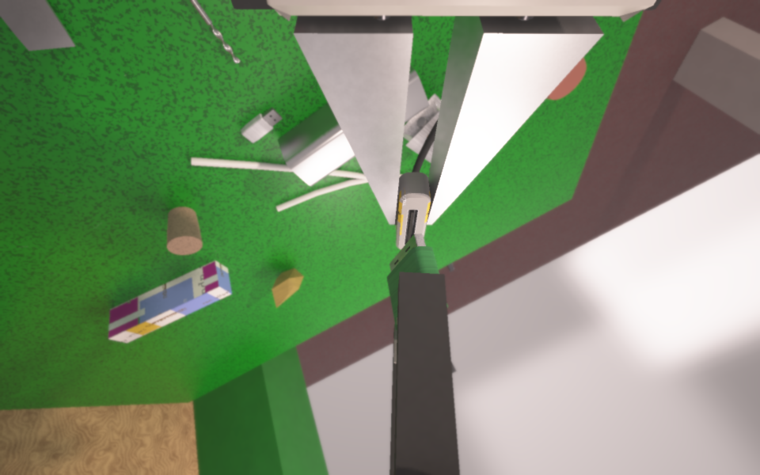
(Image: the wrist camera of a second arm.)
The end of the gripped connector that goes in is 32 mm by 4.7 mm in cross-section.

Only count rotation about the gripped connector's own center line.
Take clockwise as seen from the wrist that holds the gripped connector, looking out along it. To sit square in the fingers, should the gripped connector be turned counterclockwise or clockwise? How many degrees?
counterclockwise, 19°

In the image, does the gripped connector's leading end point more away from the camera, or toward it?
away

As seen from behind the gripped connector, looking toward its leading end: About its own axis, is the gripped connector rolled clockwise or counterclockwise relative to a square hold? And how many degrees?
clockwise, 19°
